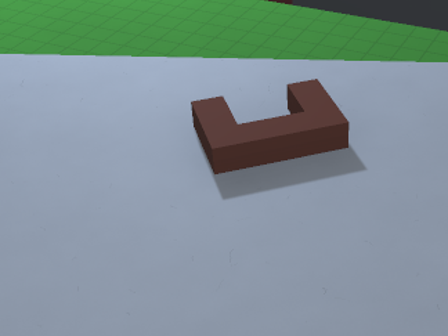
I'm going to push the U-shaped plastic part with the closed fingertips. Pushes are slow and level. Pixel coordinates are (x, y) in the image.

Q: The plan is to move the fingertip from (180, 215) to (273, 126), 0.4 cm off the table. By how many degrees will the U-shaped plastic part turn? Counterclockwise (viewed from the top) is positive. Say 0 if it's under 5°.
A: -19
